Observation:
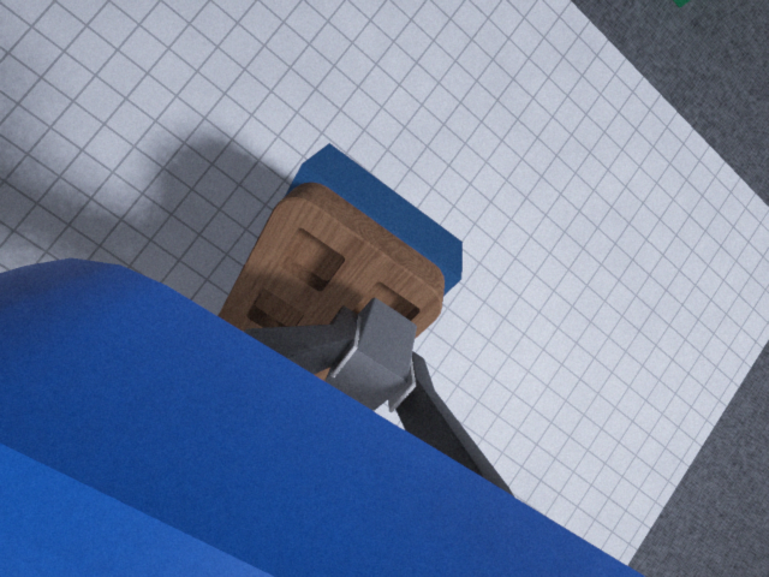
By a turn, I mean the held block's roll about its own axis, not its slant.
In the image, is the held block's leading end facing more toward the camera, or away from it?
away
